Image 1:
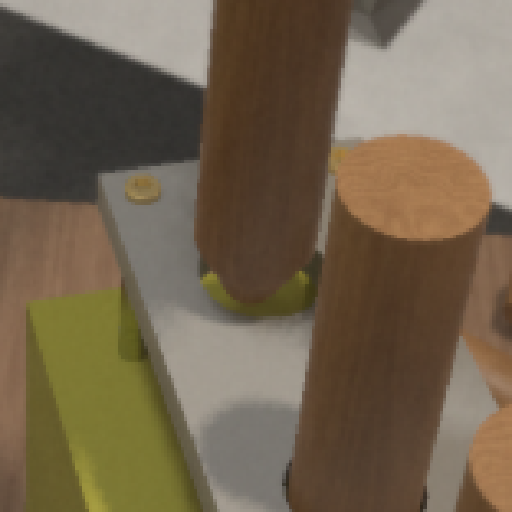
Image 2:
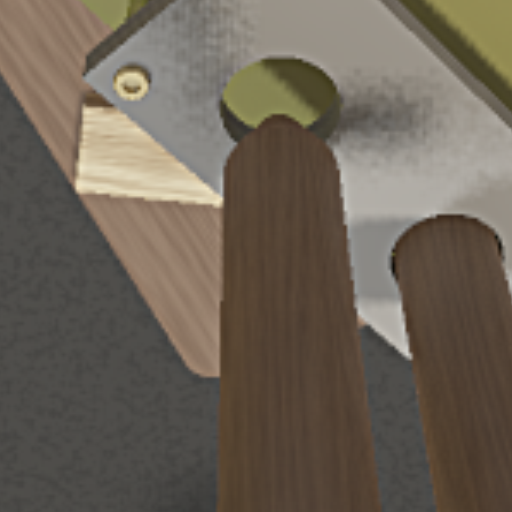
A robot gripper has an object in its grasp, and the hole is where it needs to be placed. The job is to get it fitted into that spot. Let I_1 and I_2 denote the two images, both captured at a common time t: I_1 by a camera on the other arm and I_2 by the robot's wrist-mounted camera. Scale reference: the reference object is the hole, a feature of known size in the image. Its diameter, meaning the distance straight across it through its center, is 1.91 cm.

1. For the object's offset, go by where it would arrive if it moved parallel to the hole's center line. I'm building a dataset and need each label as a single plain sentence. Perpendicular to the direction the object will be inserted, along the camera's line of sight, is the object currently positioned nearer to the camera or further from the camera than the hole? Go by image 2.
It is positioned further from the camera.
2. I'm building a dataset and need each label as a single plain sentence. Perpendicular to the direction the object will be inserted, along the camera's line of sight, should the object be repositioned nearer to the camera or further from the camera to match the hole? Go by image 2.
It should be repositioned nearer to the camera.
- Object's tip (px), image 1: (249, 287)
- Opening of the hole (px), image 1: (263, 270)
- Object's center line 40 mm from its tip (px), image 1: (274, 76)
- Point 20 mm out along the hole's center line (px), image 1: (275, 170)
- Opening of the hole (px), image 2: (280, 108)
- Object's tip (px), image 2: (278, 131)
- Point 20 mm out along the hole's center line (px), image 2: (285, 195)
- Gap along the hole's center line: 0.2 mm
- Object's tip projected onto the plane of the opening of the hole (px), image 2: (278, 131)
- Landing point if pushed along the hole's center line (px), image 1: (249, 288)
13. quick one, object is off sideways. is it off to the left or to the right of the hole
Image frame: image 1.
to the left
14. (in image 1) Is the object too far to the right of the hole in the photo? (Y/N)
N
